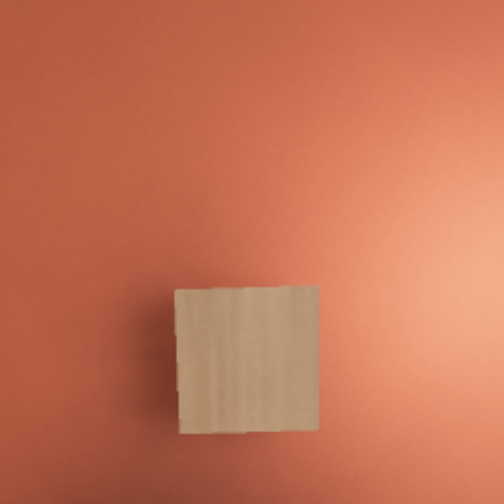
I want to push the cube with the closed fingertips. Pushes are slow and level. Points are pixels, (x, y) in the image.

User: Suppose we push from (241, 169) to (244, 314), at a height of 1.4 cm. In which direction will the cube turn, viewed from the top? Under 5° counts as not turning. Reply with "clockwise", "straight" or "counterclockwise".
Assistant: straight
